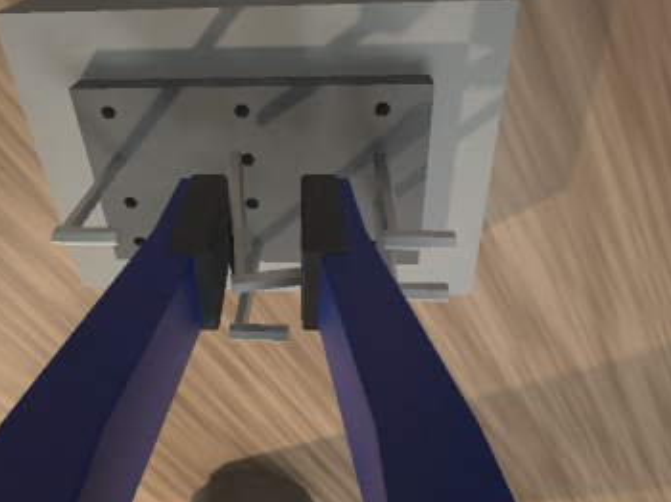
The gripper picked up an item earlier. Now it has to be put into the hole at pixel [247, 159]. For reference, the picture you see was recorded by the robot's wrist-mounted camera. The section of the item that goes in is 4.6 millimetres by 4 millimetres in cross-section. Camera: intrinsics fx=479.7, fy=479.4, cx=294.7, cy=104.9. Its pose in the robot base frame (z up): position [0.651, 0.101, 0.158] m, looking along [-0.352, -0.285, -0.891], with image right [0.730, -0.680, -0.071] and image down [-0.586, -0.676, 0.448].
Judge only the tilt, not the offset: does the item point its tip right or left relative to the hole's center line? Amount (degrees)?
16° left
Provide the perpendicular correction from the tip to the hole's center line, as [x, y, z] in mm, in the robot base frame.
[-1.9, -6.2, 0.0]
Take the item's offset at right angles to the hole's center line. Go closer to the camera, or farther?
Farther.
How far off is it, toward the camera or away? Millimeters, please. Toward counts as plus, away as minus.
+4.7 mm
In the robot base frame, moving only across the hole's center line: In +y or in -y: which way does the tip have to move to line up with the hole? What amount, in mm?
6.2 mm -y
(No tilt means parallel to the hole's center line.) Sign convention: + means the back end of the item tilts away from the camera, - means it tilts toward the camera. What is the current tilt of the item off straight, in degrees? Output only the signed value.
+12
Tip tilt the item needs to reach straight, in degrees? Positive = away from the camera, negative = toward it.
+12°
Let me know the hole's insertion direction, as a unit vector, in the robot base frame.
[0.00, 0.00, -1.00]
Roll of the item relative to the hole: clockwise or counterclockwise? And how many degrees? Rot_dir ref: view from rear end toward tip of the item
Unclear from this view: somewhere between 14° clockwise and 22° counterclockwise. I'd look again from closer, or from another side.
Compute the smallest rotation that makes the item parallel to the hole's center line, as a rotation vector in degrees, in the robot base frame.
[-20, 2, 0]
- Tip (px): (233, 153)
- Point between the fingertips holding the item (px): (265, 211)
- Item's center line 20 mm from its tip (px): (236, 210)
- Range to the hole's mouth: 15.2 cm
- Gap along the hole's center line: 6.1 mm
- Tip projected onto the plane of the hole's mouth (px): (237, 143)
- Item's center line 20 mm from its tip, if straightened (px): (219, 195)
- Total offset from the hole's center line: 6.5 mm
